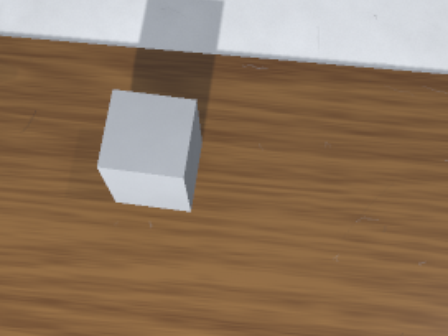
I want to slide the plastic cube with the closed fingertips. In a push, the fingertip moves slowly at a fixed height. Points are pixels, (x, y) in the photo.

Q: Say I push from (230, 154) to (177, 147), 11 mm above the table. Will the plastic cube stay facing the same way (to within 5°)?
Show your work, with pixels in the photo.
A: In the photo, it goes mostly left.
The center of mass is at (154, 154). Projected to the push's height, it's at (156, 161).
The push's line passes above the center of mass.
Pushing left, above the center of mass, turns it counterclockwise.
Answer: No
